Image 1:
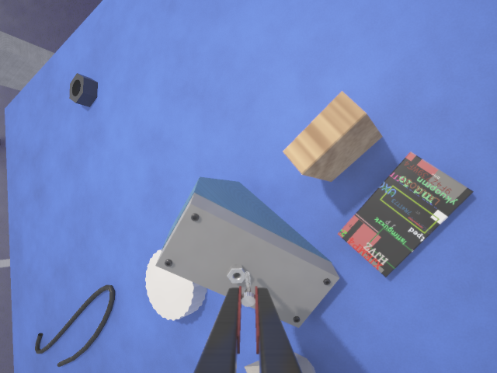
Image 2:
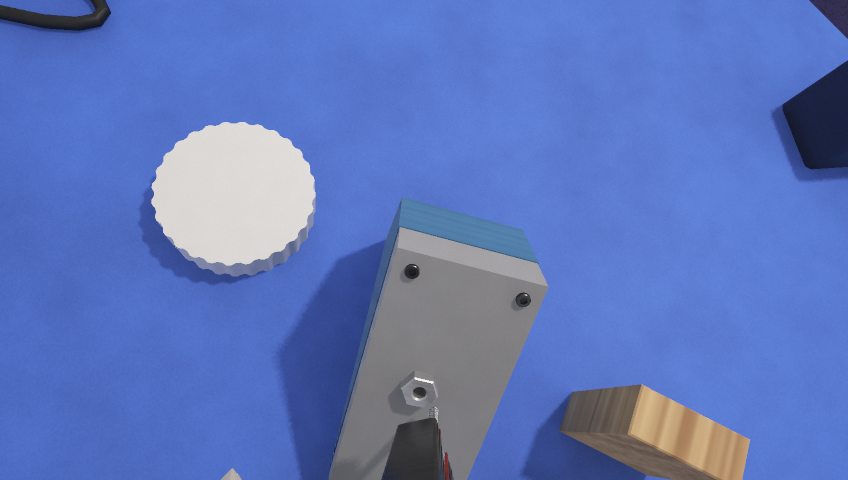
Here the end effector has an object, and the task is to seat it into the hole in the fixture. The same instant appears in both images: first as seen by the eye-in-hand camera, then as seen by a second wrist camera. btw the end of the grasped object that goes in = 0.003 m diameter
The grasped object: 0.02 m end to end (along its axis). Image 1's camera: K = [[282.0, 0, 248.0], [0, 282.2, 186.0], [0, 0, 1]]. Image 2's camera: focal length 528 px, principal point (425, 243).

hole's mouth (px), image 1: (236, 276)
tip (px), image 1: (247, 273)
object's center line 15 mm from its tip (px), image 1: (248, 294)
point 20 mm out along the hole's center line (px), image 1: (237, 302)
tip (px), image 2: (433, 410)
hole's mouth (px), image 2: (419, 393)
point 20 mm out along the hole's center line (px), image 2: (419, 444)
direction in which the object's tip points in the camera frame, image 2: [0.06, -0.38, 0.92]
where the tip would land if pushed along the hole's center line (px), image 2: (433, 406)
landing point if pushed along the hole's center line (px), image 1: (247, 271)

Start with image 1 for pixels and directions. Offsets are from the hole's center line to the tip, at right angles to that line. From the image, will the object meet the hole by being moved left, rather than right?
Yes

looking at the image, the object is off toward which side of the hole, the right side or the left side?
the right side

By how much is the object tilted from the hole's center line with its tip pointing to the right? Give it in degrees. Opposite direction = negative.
1

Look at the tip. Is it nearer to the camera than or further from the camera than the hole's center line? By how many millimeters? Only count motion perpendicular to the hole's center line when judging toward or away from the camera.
nearer, 2.7 mm

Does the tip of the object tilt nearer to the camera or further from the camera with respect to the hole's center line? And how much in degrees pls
nearer, 3°

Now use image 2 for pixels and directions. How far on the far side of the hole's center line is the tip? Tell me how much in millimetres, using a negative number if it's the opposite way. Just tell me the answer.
4.8

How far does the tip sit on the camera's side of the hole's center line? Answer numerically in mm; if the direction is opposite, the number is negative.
-4.8
